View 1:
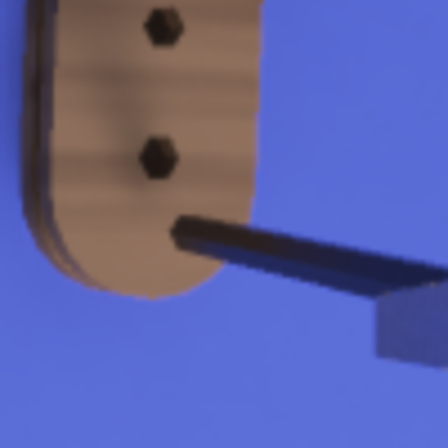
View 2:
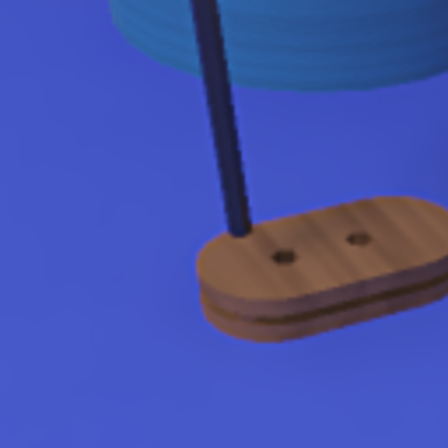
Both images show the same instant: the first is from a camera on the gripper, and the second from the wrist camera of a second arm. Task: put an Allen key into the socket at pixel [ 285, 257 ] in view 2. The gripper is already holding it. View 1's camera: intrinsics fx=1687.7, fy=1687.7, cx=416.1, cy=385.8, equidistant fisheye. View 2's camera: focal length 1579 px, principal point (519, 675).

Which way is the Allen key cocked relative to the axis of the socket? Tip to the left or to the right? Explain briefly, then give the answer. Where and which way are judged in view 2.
Tip at (240, 233)
30 mm back along its center line: (209, 39)
If it were straight, that would be at (223, 46)
The difference has a component of 13.6 px to the left
At about 6.98 px/mm, that's 13.6 / 6.98 = 1.9 mm
Its rear end leans asin(1.9 / 30) = 4° that way, so its tip points to the right
=> Right
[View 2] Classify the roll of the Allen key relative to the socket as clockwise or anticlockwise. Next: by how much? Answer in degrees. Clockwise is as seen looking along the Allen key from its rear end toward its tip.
Unclear from this view: probably between 14 degrees clockwise and 16 degrees anticlockwise. A closer look or another angle would help.
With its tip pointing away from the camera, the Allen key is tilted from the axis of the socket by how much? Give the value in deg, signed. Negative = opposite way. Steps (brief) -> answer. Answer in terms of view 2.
Tip at (240, 233)
30 mm back along its center line: (209, 39)
If it were straight, that would be at (223, 46)
The difference has a component of 8.6 px further from the camera
At about 2.97 px/mm, that's 8.6 / 2.97 = 2.9 mm
Its rear end leans asin(2.9 / 30) = 6° that way, so its tip points nearer to the camera
=> -6
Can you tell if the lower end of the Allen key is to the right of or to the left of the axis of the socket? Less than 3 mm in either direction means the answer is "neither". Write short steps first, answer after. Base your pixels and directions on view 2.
Tip at (240, 233), socket at (285, 257)
Gap along the axis ≈ 6.1 mm
Pushed straight in, it lands at (244, 267)
Its miss has a component of 42.0 px to the left
Scale that way ≈ 6.24 px/mm
Offset = 42.0 / 6.24 = 6.7 mm
=> Left
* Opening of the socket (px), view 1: (159, 157)
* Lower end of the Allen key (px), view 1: (186, 232)
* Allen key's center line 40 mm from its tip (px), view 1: (384, 277)
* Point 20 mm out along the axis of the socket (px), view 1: (262, 162)
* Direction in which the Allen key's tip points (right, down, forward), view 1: [-0.50, -0.17, 0.85]
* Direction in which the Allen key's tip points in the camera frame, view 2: [0.04, 0.76, 0.65]
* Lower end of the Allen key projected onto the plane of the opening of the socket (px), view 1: (157, 228)
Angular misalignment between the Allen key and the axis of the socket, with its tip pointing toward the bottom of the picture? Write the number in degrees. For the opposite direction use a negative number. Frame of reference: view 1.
-2
